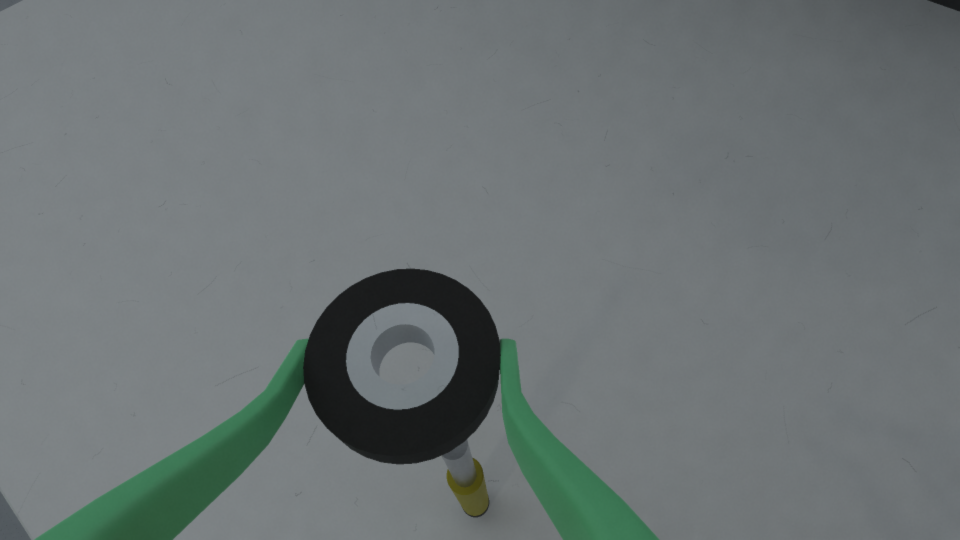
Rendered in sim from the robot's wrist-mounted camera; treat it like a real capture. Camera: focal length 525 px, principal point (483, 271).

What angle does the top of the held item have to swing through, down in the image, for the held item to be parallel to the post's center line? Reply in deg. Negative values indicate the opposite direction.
-1

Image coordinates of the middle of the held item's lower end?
(408, 370)

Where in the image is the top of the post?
(452, 444)

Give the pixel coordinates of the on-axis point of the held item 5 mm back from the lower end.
(405, 361)

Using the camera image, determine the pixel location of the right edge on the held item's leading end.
(499, 369)

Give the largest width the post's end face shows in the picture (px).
31 px

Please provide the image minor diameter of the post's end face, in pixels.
30 px

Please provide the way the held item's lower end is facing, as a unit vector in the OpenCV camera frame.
[0.00, 0.49, 0.87]

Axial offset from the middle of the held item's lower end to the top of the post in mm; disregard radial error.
Hard to tell when looking along the axis: about 64 to 82 mm. A side view would settle it.

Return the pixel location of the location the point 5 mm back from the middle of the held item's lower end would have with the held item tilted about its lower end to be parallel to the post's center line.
(404, 361)

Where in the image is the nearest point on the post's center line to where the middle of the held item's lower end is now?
(424, 370)

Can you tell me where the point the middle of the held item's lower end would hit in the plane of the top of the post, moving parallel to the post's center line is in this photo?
(443, 444)
